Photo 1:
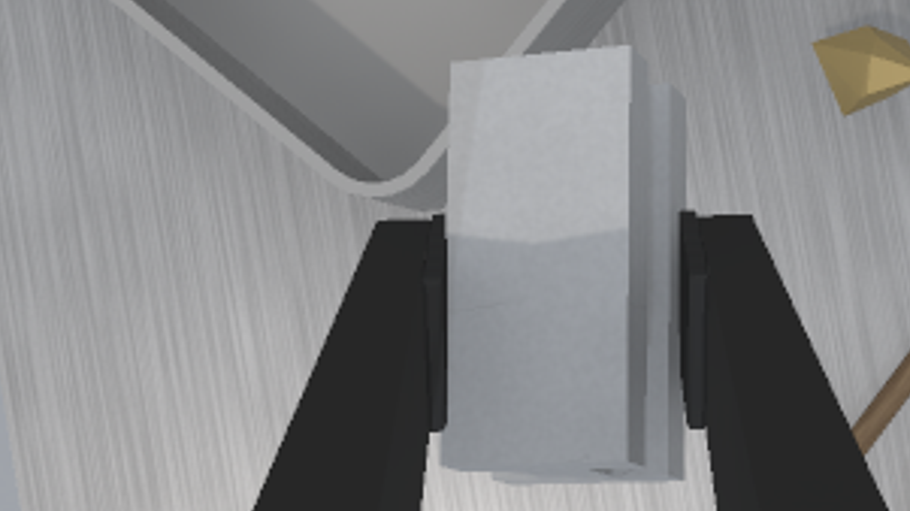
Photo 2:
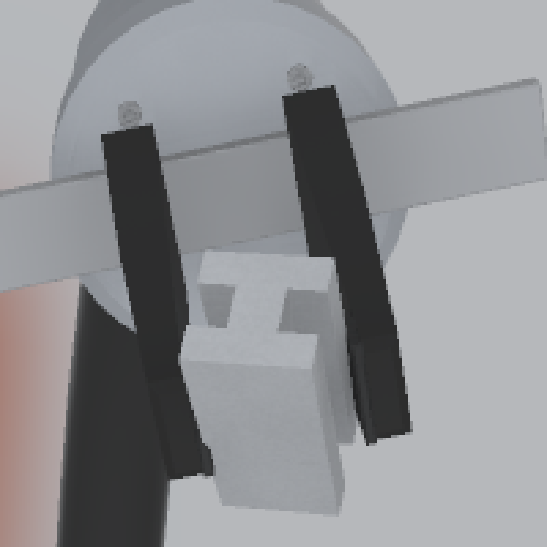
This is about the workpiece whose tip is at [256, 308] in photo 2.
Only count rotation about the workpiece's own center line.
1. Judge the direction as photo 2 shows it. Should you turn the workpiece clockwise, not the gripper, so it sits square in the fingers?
no
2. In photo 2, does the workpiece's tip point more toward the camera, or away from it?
toward
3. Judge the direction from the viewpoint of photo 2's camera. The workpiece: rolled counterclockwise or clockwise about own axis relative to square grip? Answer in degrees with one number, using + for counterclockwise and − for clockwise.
-20
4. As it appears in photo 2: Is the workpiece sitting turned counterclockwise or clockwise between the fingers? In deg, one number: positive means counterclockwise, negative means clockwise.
-20
